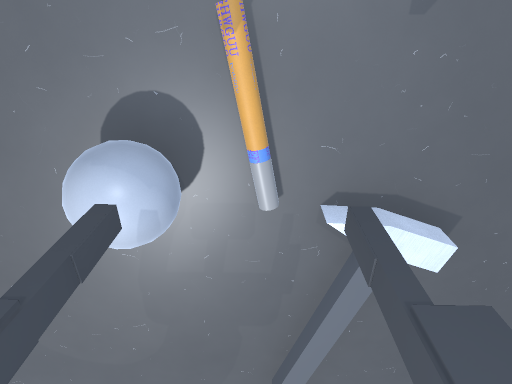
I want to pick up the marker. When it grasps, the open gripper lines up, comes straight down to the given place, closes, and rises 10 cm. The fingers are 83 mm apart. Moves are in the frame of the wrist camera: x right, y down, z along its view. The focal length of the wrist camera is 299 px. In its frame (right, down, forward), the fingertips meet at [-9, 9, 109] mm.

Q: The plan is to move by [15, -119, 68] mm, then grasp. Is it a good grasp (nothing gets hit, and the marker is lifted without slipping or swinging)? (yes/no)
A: yes
